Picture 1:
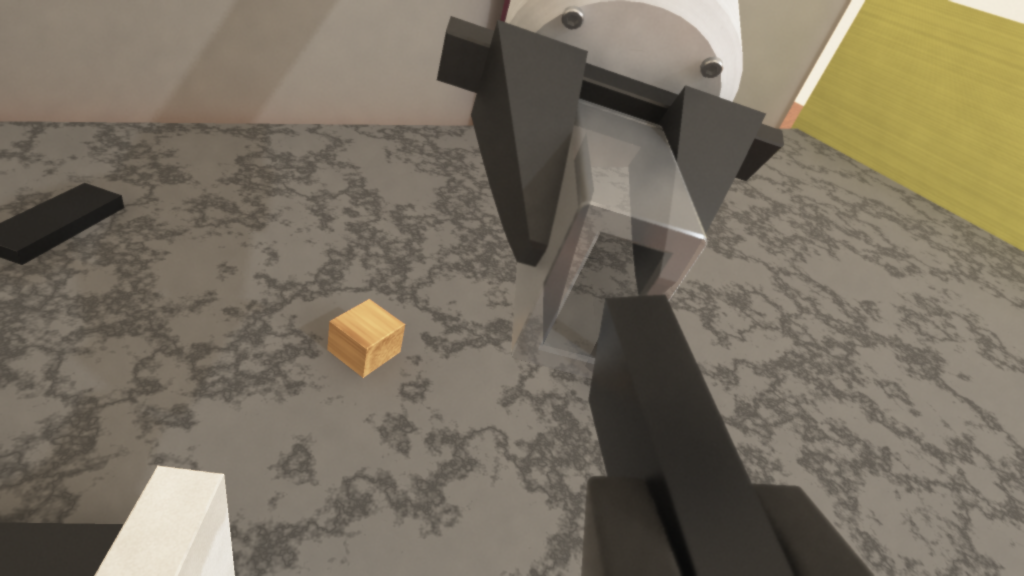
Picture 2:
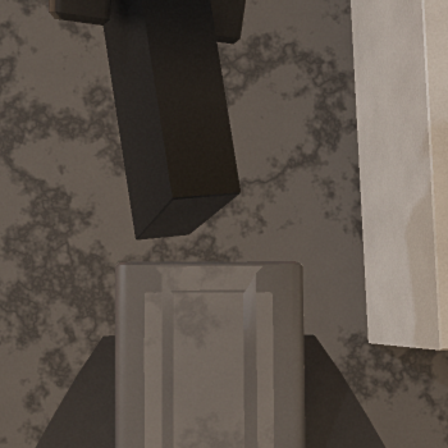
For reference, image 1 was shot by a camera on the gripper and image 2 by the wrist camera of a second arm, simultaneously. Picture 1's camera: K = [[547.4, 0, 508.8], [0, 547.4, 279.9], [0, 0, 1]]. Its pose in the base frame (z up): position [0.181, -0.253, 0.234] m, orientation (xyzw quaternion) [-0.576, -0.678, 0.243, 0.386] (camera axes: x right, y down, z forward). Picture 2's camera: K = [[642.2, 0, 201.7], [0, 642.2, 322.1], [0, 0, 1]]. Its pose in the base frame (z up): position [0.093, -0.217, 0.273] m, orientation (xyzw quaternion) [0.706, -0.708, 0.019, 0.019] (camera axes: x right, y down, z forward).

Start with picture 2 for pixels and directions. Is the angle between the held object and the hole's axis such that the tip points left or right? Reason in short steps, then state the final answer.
Tip at (182, 219)
30 mm back along its center line: (153, 34)
If it were straight, that would be at (181, 33)
The difference has a component of 28.1 px left
At about 6.28 px/mm, that's 28.1 / 6.28 = 4.5 mm
Its rear end leans asin(4.5 / 30) = 9° that way, so its tip points right
Answer: right

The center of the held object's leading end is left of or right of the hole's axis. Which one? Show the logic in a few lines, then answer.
Tip at (182, 219), hole at (208, 280)
Gap along the axis ≈ 9.7 mm
Pushed straight in, it lands at (182, 280)
Its miss has a component of 25.8 px left
Scale that way ≈ 6.42 px/mm
Offset = 25.8 / 6.42 = 4.0 mm
Answer: left

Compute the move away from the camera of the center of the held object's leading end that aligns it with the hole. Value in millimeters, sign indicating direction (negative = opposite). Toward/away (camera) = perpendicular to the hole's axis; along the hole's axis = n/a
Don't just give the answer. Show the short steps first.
Picture 2: tip at (182, 219), hole at (208, 280)
Picture 1: tip at (623, 350), hole at (600, 305)
Let g be the gap along the axis, d the offset away from picture 2's camera, and s the offset to the right in picture 2
s ≈ -4.0 mm
In picture 2 it looks 9.5 mm out along the axis: 0.99 g - 0.12 d = 9.5
In picture 1 it looks 8.5 mm out along the axis: 0.67 g + 0.66 d - 0.34 s = 8.5
Solving: g = 9.7 mm, d = 1.0 mm
Answer: -1.0

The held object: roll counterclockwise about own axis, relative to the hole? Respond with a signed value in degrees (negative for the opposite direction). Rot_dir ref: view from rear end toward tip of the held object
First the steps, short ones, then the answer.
Across its tip, its midline runs from (151, 222) to (212, 217)
Matched to the hole, that would run from (151, 224) to (213, 214)
So it's rolled about 17° counterclockwise
Answer: 17

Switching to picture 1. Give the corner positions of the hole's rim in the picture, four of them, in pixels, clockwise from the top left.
(600, 236), (666, 255), (599, 362), (543, 347)

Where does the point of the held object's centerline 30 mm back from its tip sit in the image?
(677, 514)

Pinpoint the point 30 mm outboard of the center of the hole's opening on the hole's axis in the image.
(615, 440)

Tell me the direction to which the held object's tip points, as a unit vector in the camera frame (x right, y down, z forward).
[-0.09, -0.66, 0.75]

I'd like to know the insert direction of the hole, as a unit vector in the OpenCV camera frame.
[0.05, -0.63, 0.77]

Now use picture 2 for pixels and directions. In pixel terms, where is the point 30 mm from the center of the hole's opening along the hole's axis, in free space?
(207, 90)

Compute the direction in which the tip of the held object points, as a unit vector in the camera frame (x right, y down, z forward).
[0.15, 0.99, -0.04]

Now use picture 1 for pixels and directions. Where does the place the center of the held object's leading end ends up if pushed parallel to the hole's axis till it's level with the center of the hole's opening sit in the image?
(617, 313)

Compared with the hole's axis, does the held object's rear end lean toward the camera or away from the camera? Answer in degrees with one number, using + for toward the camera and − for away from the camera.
-4

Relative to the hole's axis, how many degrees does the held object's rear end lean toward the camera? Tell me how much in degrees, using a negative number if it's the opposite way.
-4
